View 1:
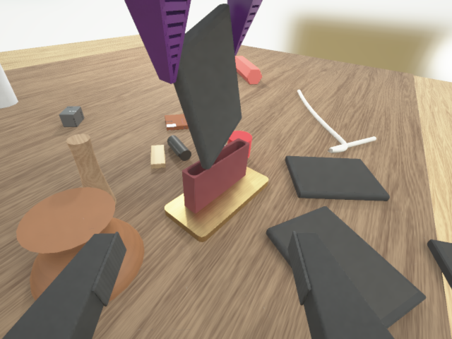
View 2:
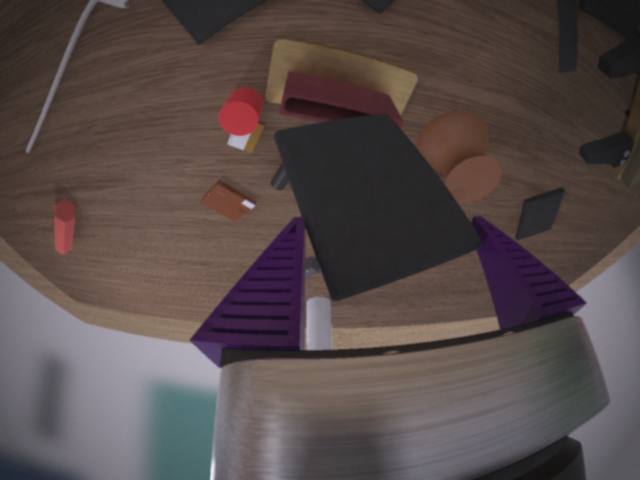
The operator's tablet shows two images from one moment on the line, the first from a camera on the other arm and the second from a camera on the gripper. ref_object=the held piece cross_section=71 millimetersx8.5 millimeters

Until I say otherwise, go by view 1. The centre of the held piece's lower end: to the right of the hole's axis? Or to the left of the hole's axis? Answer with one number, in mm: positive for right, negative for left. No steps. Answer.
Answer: +3.3

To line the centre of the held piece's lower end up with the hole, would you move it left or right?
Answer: left

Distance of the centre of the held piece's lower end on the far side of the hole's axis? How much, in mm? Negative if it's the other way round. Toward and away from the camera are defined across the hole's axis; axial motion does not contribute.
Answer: +5.6

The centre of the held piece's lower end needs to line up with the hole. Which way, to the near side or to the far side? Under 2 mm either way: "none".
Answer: near side

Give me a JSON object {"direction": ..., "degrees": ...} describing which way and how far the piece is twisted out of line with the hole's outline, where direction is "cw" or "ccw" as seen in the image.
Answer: {"direction": "ccw", "degrees": 14}

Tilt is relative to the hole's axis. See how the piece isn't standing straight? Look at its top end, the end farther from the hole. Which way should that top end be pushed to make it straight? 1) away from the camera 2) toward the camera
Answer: 1

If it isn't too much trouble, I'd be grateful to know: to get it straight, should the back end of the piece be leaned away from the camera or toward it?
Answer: Away

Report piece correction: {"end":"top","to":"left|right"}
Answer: {"end":"top","to":"right"}

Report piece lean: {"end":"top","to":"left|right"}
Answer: {"end":"top","to":"left"}
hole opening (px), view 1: (219, 155)
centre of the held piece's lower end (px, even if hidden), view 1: (223, 140)
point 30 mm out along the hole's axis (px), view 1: (220, 125)
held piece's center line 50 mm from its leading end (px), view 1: (213, 92)
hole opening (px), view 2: (343, 115)
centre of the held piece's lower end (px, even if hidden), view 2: (334, 125)
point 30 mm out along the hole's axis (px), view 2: (348, 142)
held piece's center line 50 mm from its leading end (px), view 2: (371, 185)
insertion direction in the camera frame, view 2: [-0.02, -0.82, 0.57]
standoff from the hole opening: 12.7 mm
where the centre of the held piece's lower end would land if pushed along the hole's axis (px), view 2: (333, 114)
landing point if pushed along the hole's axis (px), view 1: (222, 152)

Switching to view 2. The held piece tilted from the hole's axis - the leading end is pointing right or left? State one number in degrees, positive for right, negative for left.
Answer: -16

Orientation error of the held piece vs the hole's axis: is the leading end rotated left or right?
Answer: left
